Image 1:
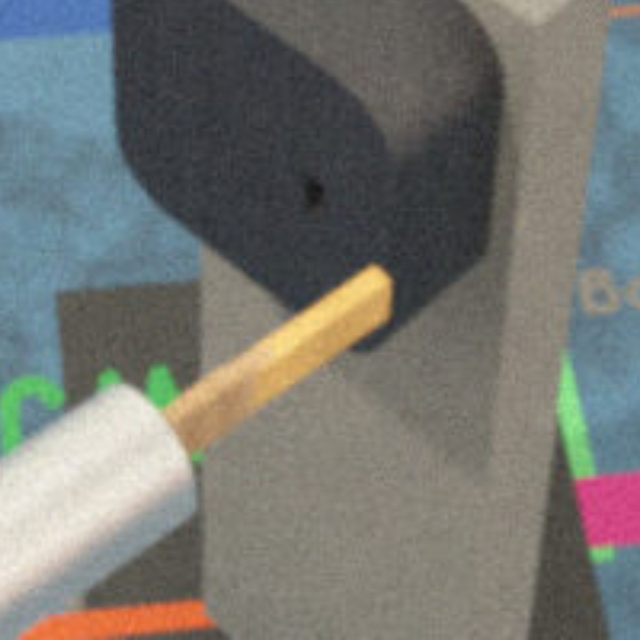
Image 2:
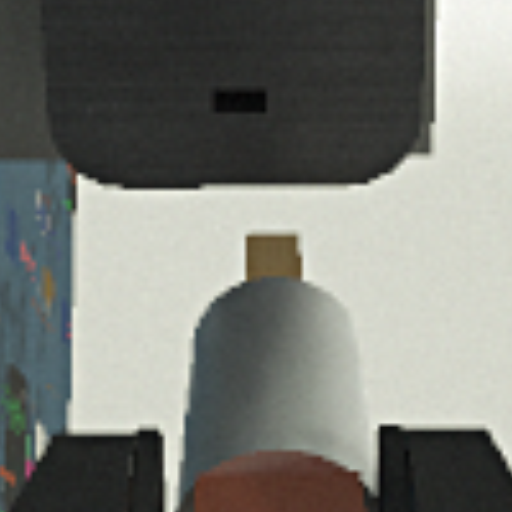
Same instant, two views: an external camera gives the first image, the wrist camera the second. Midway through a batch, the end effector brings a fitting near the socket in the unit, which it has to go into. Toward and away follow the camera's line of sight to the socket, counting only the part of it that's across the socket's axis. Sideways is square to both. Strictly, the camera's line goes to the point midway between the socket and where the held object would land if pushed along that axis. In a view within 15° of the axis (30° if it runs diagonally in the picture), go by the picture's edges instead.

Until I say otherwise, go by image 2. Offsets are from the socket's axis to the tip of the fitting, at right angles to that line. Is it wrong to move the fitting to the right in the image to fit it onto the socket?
Yes
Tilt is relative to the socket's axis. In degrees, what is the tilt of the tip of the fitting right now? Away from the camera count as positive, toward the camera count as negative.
+6°
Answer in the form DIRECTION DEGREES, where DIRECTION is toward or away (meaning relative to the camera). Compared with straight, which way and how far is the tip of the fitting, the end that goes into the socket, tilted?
away 6
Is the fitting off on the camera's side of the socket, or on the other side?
the other side
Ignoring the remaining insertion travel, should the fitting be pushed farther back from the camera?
No.
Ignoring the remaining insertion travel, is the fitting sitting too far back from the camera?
Yes.
